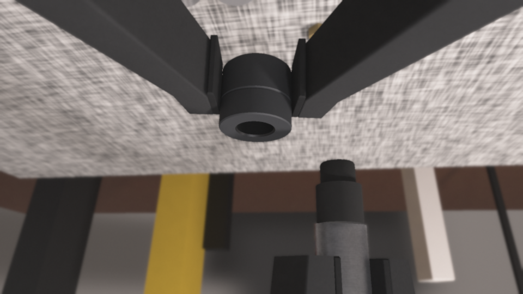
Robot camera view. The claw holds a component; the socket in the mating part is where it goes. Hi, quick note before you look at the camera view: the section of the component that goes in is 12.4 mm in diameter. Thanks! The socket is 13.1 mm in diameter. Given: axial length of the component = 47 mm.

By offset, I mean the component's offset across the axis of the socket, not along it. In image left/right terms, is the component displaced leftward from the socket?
No
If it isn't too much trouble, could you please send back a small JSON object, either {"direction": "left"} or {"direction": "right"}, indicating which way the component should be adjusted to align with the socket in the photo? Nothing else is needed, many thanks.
{"direction": "left"}
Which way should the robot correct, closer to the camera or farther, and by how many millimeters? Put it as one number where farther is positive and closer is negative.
-8.1 mm
